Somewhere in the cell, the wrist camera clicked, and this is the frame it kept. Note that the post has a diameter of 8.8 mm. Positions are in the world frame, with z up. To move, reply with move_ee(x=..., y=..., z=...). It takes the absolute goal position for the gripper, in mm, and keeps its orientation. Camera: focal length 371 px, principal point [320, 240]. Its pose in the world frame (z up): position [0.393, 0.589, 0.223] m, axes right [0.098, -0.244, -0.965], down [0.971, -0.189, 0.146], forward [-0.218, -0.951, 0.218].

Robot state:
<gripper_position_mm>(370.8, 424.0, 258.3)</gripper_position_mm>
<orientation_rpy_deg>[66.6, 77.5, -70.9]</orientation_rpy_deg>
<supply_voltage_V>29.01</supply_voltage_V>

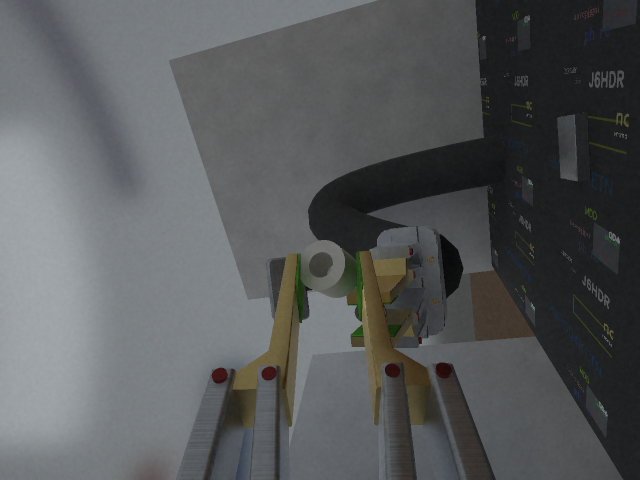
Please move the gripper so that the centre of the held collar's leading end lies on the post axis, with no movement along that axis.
move_ee(x=389.1, y=423.8, z=248.7)

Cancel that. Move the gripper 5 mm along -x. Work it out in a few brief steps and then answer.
Now at (370.8, 424.0, 258.3)
Move by (-5.0, 0.0, 0.0)
x: 370.8 - 5.0 = 365.8
y: 424.0 + 0.0 = 424.0
z: 258.3 + 0.0 = 258.3
Answer: move_ee(x=365.8, y=424.0, z=258.3)

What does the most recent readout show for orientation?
[66.6, 77.5, -70.9]
